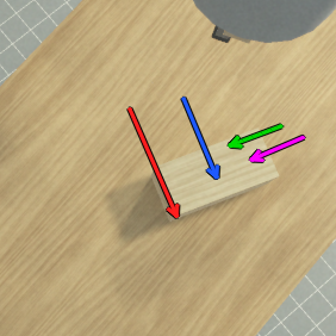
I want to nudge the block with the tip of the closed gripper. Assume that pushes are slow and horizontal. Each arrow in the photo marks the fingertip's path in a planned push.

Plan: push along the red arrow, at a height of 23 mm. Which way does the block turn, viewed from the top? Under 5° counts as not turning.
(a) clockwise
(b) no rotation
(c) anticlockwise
c
